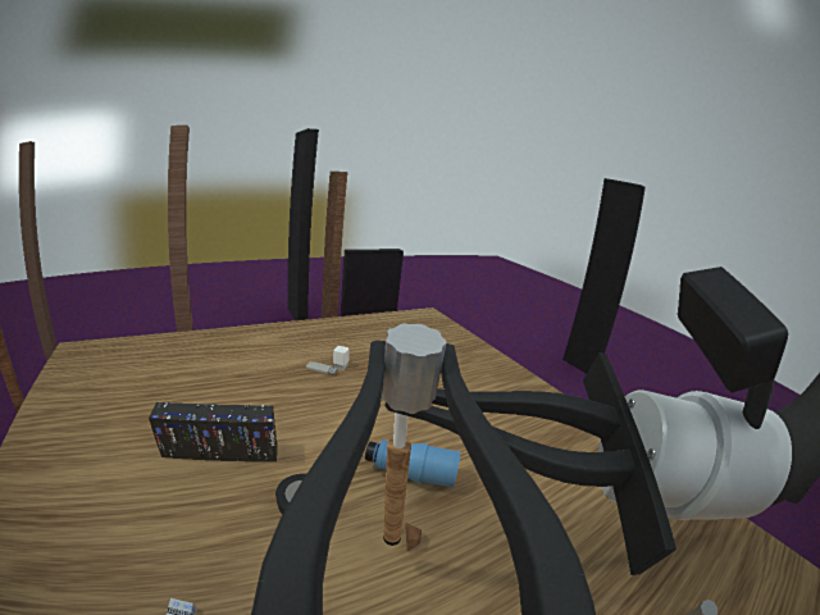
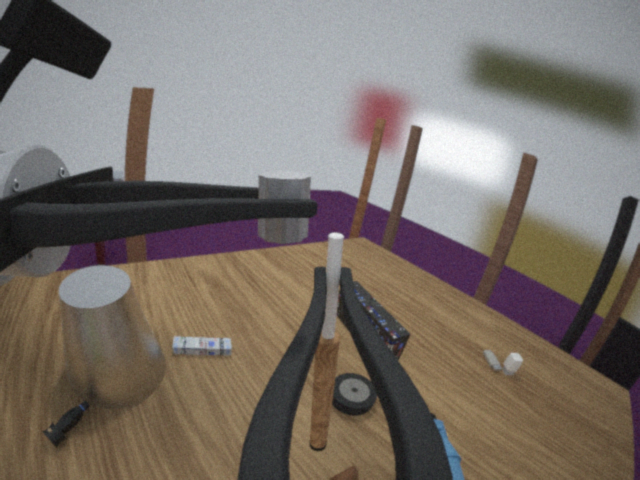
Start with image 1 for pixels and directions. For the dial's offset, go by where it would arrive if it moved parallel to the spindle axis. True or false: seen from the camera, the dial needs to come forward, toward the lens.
False

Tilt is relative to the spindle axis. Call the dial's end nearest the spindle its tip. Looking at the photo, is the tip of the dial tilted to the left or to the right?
To the left.

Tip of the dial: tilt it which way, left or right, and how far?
2.4° to the right

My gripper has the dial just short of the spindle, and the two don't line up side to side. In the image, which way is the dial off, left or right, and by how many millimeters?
Right, 1.9 mm
